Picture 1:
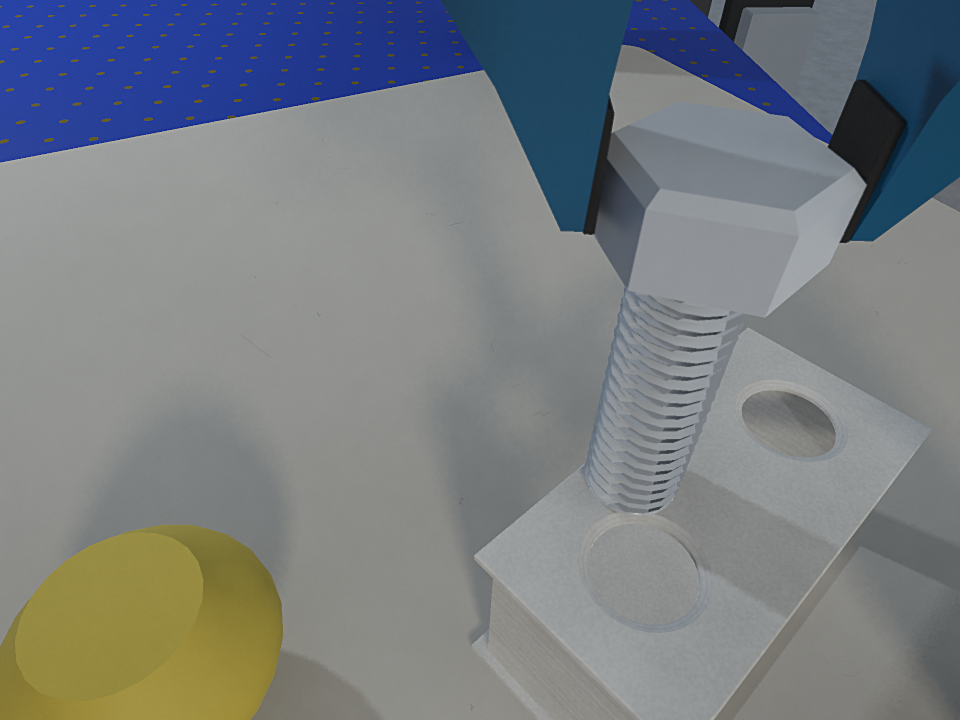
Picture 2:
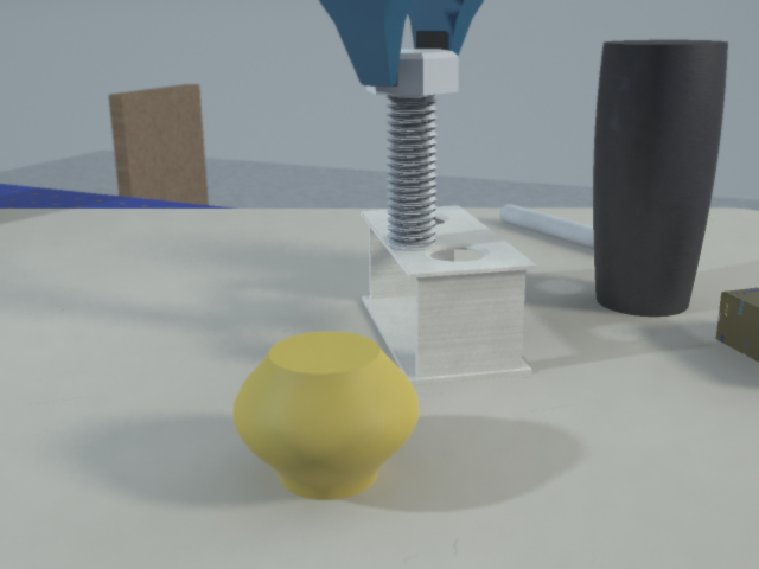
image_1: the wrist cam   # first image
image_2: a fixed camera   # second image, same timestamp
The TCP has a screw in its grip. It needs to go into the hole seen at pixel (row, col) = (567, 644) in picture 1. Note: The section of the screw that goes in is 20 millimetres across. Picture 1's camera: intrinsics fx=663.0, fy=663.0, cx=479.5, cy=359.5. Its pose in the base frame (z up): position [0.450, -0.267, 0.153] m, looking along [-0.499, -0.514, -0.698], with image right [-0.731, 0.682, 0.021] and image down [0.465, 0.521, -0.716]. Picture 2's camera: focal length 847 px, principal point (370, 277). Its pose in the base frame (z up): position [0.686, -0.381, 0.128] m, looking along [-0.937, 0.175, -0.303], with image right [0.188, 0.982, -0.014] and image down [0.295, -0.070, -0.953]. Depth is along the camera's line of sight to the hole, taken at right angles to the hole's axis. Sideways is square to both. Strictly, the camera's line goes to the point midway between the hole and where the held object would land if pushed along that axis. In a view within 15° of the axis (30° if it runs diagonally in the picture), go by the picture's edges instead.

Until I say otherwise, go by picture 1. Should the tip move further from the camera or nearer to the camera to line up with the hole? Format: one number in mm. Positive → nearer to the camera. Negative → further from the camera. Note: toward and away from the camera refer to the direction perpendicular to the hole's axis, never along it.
19
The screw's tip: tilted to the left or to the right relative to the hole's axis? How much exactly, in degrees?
0°
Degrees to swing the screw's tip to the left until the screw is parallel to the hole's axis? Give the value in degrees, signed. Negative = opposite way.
0
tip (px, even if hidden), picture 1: (630, 478)
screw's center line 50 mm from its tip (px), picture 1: (685, 294)
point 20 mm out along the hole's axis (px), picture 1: (667, 508)
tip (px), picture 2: (411, 244)
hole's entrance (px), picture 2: (456, 252)
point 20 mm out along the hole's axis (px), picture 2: (457, 201)
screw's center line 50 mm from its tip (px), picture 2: (411, 118)
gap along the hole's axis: 0 mm
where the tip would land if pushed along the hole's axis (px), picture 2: (411, 244)
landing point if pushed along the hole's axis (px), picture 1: (630, 478)
